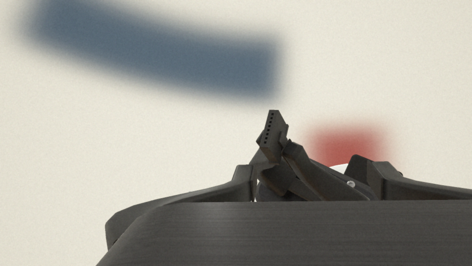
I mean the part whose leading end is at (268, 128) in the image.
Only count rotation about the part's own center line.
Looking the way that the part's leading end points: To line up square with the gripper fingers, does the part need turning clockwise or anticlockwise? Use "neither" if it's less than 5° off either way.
Anticlockwise
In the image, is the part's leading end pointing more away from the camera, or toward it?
Toward
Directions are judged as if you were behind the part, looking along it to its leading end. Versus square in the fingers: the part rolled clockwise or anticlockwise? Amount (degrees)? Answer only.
Clockwise, 21°
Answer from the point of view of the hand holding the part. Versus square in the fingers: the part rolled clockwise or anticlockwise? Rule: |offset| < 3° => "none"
Clockwise
